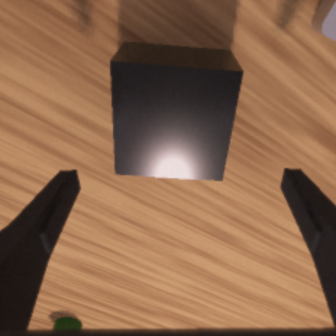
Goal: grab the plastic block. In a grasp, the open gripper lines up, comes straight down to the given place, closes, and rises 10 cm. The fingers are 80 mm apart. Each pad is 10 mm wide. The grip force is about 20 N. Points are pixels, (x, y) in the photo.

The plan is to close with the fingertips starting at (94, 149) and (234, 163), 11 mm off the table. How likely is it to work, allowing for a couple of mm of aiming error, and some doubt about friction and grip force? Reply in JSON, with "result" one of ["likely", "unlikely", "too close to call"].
{"result": "too close to call"}
